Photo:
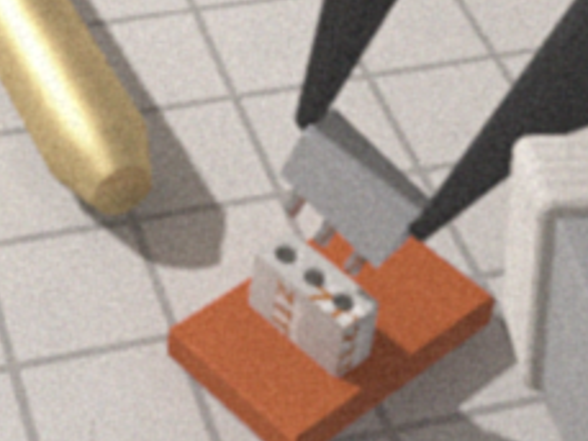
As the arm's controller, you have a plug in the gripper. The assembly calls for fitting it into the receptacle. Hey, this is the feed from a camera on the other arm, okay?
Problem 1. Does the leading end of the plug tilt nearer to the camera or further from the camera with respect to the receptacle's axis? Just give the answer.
Further
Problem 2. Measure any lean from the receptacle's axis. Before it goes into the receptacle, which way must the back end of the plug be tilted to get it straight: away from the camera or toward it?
The back end must be tilted 11° away from the camera.
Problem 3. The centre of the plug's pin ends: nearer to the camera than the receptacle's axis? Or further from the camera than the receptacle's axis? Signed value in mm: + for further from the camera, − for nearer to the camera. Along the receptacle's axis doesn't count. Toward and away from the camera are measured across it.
0.1
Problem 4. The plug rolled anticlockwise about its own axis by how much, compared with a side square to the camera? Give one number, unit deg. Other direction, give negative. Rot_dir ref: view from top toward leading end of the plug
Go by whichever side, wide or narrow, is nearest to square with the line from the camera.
-13
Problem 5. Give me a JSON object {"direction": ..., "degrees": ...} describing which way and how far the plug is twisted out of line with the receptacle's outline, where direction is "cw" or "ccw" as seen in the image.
{"direction": "ccw", "degrees": 7}
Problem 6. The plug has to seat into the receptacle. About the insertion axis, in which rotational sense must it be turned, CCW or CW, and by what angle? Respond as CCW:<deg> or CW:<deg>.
CW:7
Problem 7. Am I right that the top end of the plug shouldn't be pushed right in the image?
Yes
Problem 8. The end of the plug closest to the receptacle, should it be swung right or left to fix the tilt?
It should be swung right.
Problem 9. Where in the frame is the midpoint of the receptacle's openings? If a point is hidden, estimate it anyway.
(316, 277)
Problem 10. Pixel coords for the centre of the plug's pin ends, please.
(321, 239)
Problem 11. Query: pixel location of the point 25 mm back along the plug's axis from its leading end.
(366, 171)
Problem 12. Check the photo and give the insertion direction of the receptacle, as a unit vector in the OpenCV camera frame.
[-0.07, 0.68, 0.73]
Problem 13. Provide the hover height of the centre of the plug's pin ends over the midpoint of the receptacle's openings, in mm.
10.6 mm
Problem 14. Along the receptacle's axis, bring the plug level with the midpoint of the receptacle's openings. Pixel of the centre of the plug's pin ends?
(315, 277)
